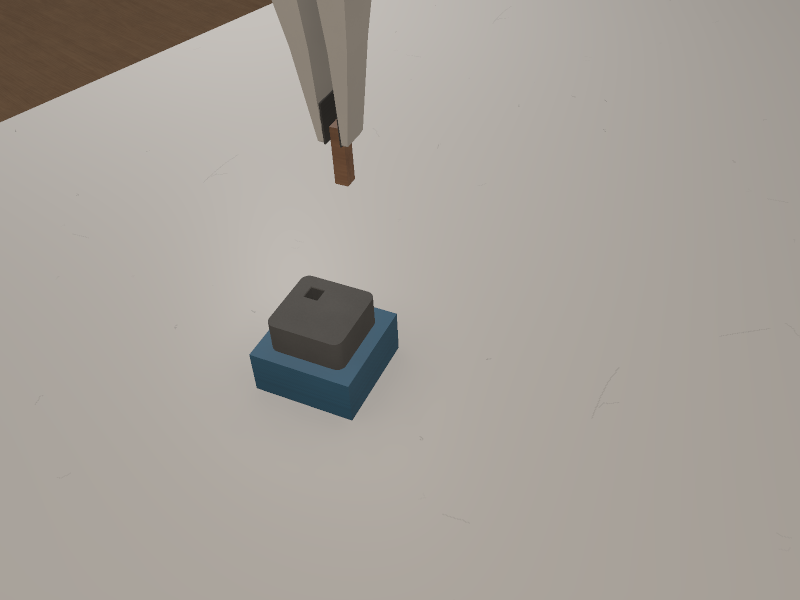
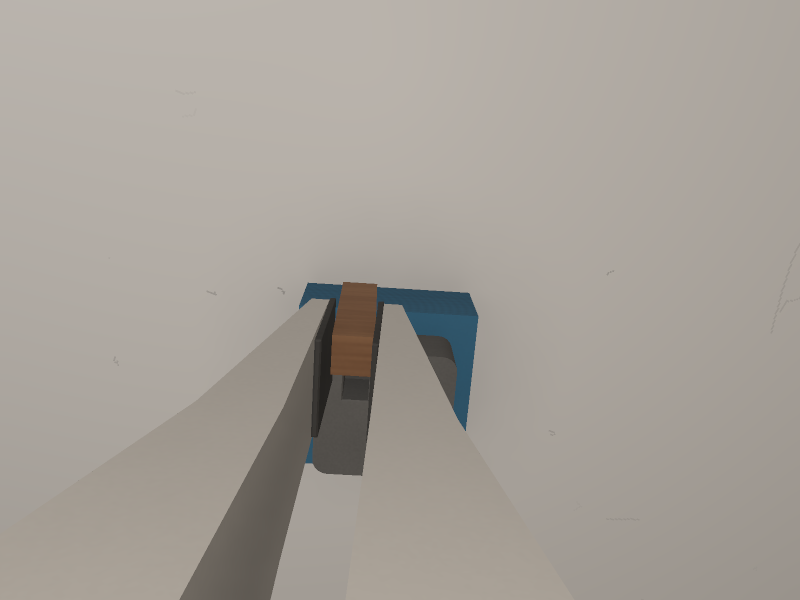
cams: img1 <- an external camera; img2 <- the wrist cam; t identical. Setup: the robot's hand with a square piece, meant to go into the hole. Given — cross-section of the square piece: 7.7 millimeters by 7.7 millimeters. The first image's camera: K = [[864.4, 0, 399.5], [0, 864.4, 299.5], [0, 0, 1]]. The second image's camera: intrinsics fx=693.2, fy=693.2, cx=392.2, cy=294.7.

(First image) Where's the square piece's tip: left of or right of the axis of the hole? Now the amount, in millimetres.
Right, 23.2 mm
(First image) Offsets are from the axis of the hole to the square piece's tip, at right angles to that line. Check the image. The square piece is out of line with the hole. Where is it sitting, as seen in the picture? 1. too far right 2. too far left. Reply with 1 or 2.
1
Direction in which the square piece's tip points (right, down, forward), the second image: [-0.01, -0.30, 0.96]
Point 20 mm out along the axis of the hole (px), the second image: (352, 419)
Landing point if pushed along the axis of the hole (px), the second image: (364, 253)
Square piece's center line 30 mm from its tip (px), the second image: (353, 347)
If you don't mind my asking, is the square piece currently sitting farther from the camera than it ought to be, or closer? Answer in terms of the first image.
farther
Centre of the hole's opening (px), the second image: (355, 388)
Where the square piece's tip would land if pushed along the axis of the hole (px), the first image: (351, 246)
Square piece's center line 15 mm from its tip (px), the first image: (342, 156)
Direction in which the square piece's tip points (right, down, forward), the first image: [0.04, 0.74, 0.67]
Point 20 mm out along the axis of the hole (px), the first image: (310, 264)
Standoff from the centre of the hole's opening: 43.8 mm
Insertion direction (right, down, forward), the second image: [-0.01, -0.30, 0.96]
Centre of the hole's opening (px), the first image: (314, 293)
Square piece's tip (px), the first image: (345, 181)
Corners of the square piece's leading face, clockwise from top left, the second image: (343, 281), (377, 283), (375, 316), (341, 314)
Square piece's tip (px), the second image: (359, 299)
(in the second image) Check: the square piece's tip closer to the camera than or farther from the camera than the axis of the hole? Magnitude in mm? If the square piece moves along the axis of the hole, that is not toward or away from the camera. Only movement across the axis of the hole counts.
Closer, 42.7 mm
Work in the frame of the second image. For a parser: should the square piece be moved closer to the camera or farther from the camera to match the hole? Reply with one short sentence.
It should be moved farther from the camera.
